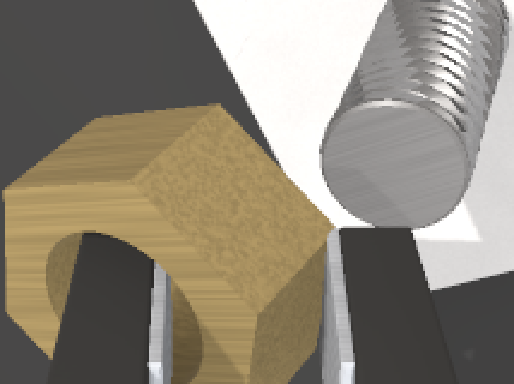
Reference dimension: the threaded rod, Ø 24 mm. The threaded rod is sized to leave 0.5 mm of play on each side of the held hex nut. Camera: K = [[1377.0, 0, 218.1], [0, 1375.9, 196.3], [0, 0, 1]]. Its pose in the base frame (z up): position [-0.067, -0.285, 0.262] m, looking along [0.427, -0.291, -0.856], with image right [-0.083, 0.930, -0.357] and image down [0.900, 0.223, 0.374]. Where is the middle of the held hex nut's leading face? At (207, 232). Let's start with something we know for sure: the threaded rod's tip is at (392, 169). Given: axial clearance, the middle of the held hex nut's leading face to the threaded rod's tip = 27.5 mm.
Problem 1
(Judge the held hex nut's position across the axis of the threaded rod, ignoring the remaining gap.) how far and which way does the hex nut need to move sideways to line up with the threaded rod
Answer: 21 mm right
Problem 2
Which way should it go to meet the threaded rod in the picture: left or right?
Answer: Right
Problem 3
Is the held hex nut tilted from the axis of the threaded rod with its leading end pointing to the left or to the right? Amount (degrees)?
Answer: Right, 14°
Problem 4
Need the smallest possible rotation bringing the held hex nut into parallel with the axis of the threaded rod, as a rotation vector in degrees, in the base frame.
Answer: [-15, -4, 3]
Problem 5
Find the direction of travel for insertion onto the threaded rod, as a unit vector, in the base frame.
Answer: [-0.14, -0.08, -0.99]
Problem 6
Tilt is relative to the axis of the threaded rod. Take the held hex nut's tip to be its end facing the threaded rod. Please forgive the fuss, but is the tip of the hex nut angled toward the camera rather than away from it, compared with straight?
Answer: Yes
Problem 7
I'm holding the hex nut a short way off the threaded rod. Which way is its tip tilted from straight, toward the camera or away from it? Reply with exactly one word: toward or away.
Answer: toward
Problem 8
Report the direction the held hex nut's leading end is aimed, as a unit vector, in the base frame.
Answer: [-0.20, 0.19, -0.96]
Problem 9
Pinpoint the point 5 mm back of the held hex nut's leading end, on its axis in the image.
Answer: (187, 251)
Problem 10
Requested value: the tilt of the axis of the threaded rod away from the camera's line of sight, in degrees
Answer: 32°
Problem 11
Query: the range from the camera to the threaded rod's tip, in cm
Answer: 21.2 cm
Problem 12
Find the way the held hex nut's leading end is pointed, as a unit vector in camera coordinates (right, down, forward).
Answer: [0.53, -0.50, 0.68]
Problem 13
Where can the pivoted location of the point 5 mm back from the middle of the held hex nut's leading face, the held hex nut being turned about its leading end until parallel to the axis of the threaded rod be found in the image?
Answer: (196, 251)
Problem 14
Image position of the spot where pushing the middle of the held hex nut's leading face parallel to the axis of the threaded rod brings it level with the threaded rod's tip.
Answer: (259, 137)
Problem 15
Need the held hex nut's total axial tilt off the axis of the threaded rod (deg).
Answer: 16°
